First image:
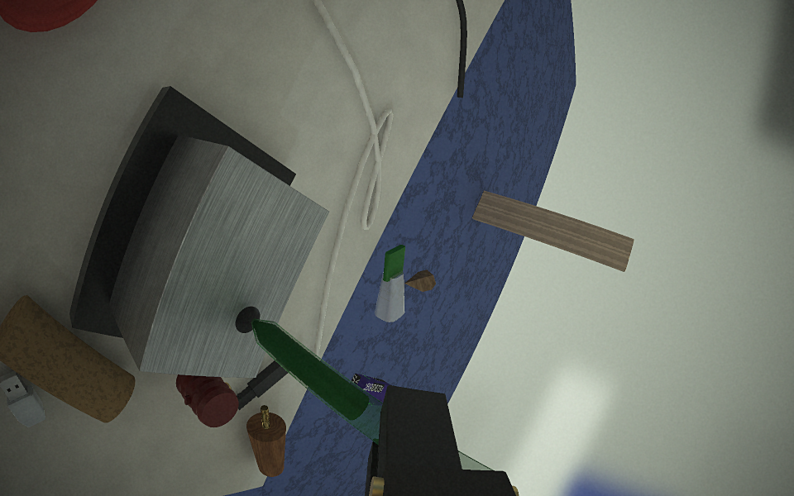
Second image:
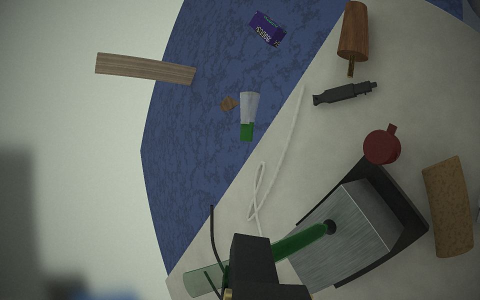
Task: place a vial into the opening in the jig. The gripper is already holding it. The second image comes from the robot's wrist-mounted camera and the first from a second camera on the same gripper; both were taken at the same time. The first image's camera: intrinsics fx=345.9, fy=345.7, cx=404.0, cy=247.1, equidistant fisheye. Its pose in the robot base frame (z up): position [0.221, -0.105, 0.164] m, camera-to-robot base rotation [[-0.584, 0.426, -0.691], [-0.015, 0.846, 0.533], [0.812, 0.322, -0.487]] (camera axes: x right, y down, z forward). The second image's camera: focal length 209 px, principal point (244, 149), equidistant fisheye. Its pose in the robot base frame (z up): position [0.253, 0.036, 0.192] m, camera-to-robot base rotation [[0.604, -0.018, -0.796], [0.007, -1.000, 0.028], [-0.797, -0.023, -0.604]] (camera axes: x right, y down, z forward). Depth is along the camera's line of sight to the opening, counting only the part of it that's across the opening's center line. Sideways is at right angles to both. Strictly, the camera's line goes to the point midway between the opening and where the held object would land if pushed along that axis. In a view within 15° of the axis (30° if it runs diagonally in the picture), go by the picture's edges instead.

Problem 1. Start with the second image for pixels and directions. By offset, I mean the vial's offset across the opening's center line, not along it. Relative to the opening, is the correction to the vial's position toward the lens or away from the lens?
Toward the lens
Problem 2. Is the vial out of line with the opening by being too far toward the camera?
No
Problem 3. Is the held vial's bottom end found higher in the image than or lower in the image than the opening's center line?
higher
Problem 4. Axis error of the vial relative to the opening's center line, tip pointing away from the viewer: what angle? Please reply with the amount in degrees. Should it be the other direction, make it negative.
1
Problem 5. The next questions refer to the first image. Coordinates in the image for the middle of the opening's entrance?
(247, 319)
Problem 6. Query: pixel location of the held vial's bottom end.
(254, 321)
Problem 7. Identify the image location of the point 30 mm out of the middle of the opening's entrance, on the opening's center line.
(296, 359)
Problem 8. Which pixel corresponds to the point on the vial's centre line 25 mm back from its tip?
(291, 355)
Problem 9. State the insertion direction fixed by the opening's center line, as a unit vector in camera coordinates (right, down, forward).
[-0.81, -0.32, 0.49]
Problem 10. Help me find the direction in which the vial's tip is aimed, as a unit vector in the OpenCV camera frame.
[-0.79, -0.33, 0.52]
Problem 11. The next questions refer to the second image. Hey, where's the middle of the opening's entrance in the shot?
(329, 227)
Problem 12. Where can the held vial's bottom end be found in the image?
(326, 226)
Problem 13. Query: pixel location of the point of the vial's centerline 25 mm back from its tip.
(306, 237)
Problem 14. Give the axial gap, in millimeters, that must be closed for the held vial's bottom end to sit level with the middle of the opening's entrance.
1.9 mm
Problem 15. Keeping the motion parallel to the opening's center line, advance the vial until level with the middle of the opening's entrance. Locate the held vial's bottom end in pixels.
(327, 225)
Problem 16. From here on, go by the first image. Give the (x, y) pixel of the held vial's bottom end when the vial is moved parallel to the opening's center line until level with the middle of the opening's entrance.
(251, 319)
